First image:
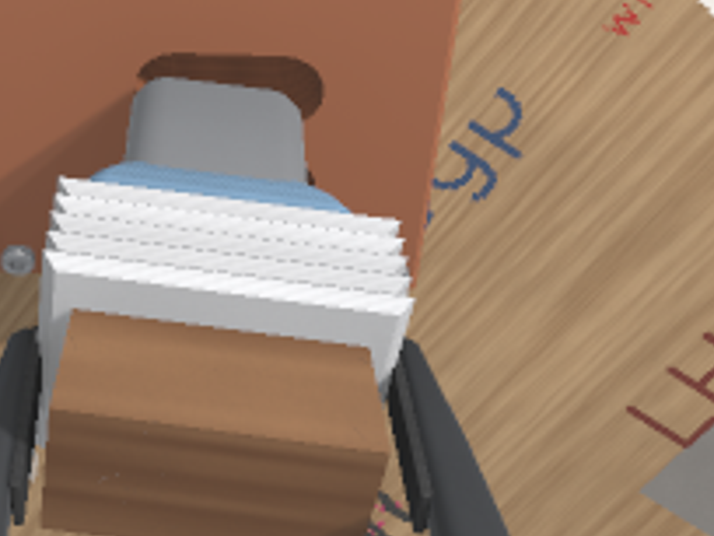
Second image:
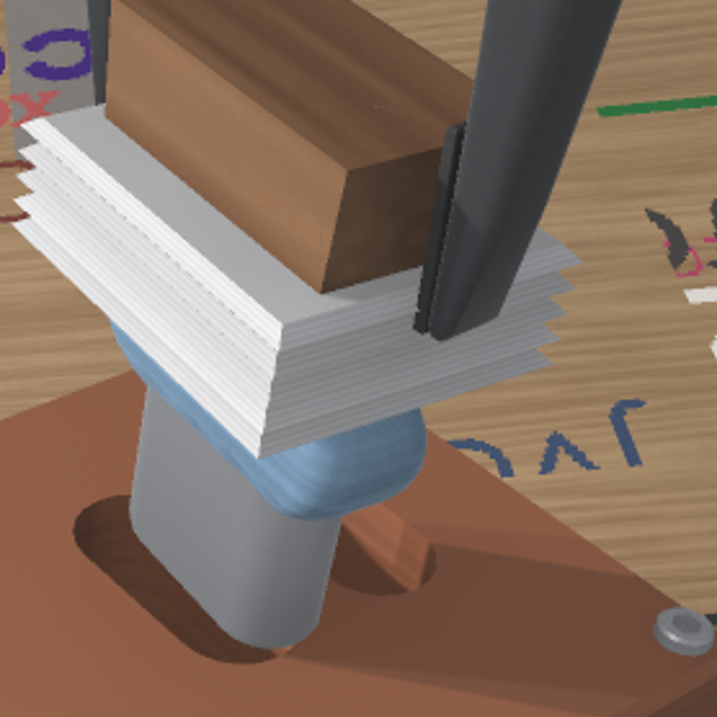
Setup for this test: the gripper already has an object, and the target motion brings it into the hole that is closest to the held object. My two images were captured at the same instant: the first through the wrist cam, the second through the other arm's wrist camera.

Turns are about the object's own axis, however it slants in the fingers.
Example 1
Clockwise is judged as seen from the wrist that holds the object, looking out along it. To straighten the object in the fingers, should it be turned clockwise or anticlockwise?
anticlockwise
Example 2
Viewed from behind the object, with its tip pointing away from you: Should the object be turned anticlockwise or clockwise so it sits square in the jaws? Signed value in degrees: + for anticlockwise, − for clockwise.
5
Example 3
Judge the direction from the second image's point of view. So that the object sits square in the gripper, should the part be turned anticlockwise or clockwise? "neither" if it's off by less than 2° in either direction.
anticlockwise
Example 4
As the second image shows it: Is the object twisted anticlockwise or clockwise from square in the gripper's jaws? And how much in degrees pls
clockwise, 5°
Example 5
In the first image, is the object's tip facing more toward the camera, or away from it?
away
